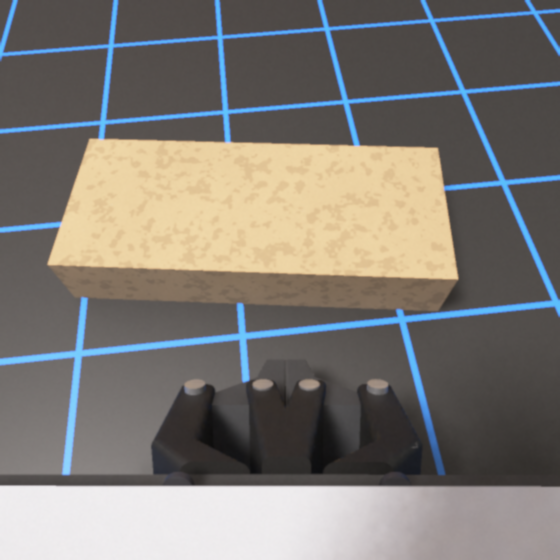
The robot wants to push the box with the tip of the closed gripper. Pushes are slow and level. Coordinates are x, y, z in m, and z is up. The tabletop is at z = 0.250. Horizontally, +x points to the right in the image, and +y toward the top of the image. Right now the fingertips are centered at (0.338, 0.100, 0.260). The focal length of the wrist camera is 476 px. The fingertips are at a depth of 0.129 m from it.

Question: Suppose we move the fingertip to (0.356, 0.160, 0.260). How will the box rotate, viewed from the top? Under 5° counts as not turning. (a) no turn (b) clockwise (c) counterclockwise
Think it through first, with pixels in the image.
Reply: The push goes from (286, 394) to (338, 214).
In the image, it goes mostly up.
The center of mass is at (257, 222).
The push's line passes right of the center of mass.
Pushing up, right of the center of mass, turns it counterclockwise.
Answer: c

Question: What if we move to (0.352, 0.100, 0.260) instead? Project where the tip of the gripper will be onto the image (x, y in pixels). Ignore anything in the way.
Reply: (335, 393)

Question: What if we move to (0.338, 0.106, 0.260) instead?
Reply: (285, 370)

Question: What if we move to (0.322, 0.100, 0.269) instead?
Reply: (220, 384)

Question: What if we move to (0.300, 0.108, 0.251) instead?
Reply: (158, 374)

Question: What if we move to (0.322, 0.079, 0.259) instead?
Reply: (222, 476)

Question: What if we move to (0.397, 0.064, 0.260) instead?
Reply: (538, 543)
